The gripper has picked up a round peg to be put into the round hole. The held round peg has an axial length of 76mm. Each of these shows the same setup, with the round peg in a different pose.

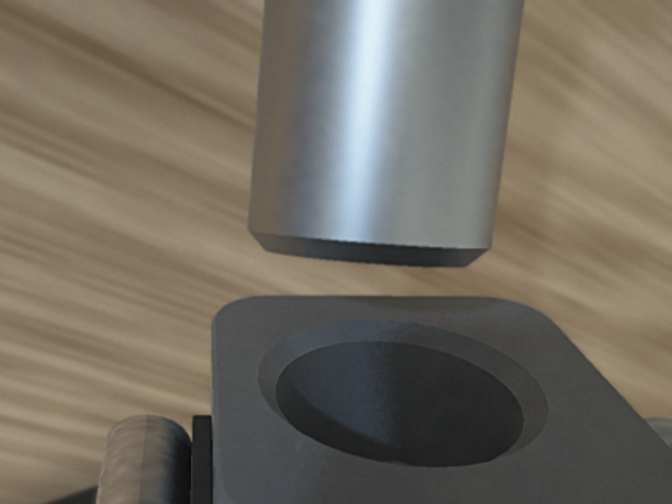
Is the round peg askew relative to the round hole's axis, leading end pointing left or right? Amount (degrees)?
right, 1°
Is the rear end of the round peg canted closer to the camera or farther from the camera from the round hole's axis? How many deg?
farther, 18°
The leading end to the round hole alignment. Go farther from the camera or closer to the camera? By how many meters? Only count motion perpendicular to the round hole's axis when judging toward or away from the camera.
closer, 0.0014 m

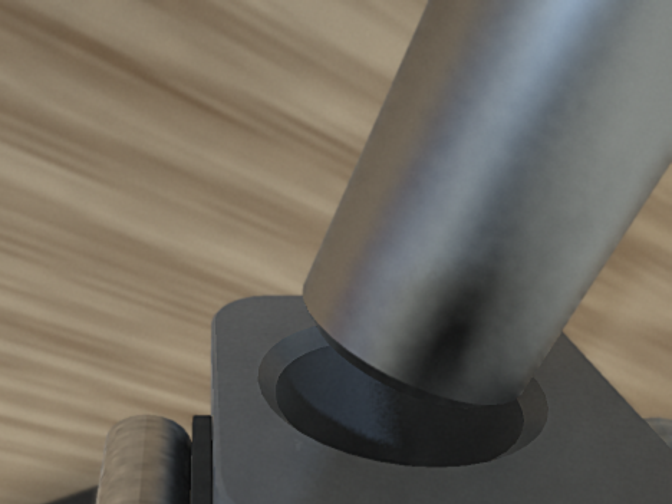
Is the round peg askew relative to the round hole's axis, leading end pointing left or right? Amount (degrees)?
left, 18°
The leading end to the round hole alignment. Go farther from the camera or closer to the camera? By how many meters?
farther, 0.0005 m
